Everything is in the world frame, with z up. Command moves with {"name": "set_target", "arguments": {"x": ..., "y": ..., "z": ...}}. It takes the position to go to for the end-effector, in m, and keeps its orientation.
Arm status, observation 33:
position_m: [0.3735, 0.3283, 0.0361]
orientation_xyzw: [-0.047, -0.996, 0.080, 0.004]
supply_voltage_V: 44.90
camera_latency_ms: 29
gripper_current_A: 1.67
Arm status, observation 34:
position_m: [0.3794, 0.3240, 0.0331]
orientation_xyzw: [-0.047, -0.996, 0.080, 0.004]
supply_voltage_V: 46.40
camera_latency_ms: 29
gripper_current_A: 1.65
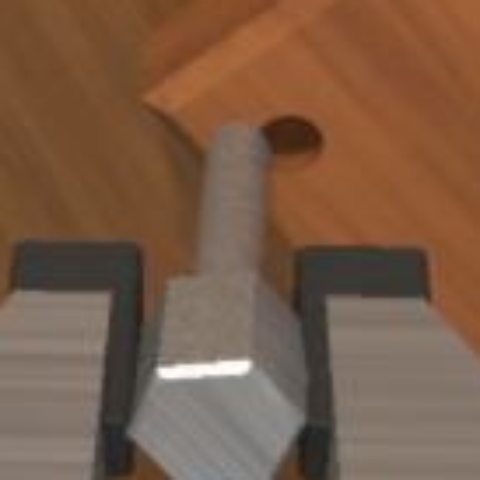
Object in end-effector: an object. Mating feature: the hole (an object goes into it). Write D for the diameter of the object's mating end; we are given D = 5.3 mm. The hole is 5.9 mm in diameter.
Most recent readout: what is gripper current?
1.65 A
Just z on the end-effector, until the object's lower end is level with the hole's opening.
{"name": "set_target", "arguments": {"x": 0.3794, "y": 0.3240, "z": 0.0328}}
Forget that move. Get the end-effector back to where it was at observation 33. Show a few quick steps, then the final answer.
Now at [0.3794, 0.3240, 0.0331]
Move by [-0.0059, 0.0043, 0.0030]
x: 0.3794 - 0.0059 = 0.3735
y: 0.3240 + 0.0043 = 0.3283
z: 0.0331 + 0.0030 = 0.0361
Answer: {"name": "set_target", "arguments": {"x": 0.3735, "y": 0.3283, "z": 0.0361}}
